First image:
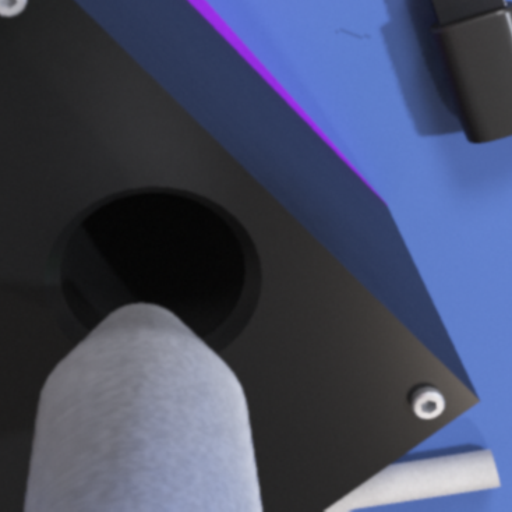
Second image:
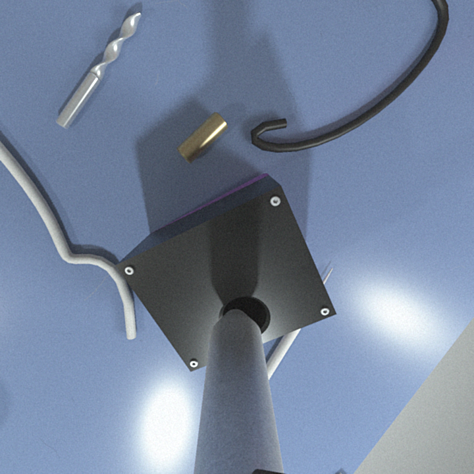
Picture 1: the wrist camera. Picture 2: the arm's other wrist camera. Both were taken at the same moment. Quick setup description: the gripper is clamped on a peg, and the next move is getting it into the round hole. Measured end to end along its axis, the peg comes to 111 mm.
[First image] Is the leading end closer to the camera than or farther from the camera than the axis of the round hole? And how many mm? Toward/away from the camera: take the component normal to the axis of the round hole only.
6 mm farther

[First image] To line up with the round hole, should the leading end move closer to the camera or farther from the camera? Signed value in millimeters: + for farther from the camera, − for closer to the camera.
-6

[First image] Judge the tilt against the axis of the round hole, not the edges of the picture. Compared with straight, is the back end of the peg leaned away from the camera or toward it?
Toward the camera

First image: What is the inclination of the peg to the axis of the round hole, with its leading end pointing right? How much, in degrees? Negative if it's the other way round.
1

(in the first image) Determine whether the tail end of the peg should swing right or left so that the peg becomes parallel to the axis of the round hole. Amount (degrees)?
1° right
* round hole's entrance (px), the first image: (153, 282)
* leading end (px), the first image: (141, 342)
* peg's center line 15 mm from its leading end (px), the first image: (142, 419)
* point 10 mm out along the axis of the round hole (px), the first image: (156, 328)
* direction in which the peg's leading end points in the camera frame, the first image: [0.01, -0.31, 0.95]
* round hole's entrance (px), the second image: (244, 318)
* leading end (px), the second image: (235, 318)
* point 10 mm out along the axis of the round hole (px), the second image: (244, 329)
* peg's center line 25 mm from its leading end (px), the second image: (236, 352)
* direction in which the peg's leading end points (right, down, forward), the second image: [-0.03, -0.31, 0.95]
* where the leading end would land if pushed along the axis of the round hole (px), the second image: (235, 313)
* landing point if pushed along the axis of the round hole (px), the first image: (140, 319)

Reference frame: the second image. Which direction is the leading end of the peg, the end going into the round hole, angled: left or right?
left

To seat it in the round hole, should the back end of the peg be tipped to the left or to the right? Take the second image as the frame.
left
